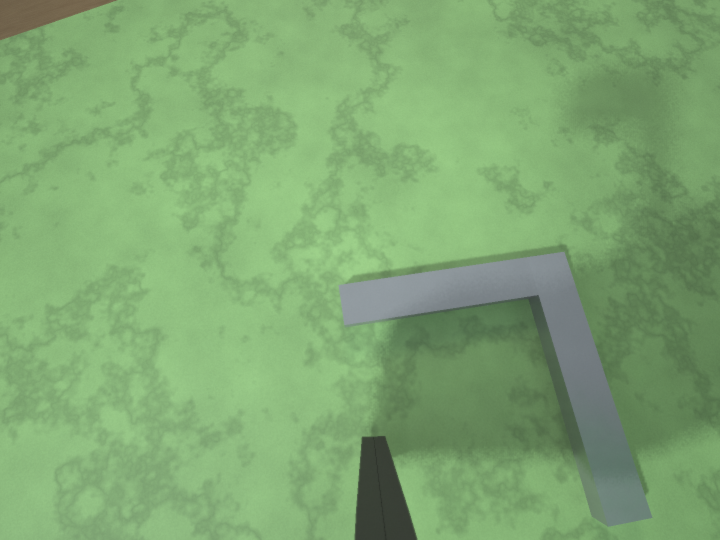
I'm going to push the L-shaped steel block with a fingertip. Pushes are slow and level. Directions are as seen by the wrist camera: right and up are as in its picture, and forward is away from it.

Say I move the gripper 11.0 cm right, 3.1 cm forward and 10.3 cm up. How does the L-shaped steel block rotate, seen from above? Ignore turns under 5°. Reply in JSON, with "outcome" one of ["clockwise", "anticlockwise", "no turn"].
{"outcome": "clockwise"}

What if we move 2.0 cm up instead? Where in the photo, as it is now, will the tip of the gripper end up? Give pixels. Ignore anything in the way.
(373, 407)
